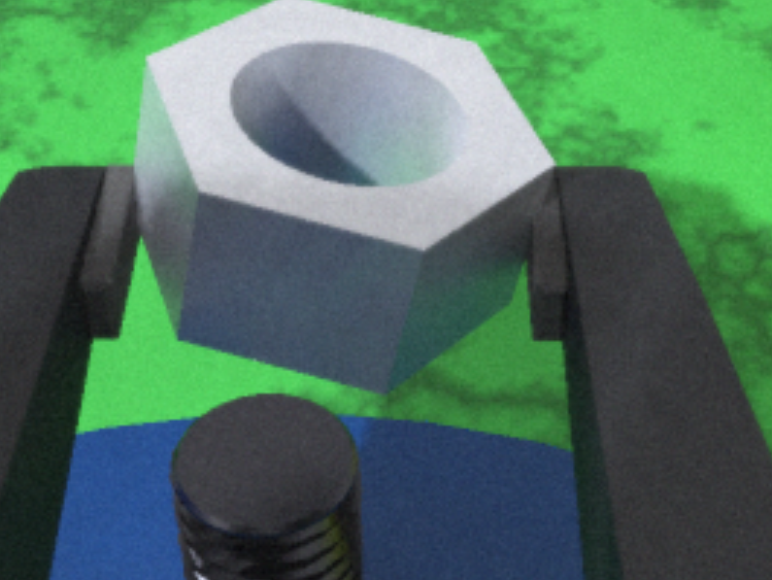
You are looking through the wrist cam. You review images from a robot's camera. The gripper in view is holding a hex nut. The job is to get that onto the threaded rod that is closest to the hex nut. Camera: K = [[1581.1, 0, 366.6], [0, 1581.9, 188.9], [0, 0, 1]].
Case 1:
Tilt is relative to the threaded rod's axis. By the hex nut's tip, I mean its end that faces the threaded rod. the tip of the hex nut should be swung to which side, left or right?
right
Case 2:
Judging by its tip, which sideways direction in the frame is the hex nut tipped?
Left
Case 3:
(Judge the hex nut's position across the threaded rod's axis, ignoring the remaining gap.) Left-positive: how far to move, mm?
5.3 mm
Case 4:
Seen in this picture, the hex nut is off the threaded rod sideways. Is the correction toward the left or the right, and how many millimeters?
Toward the left, 5.3 mm
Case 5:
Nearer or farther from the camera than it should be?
farther
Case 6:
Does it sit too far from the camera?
Yes.
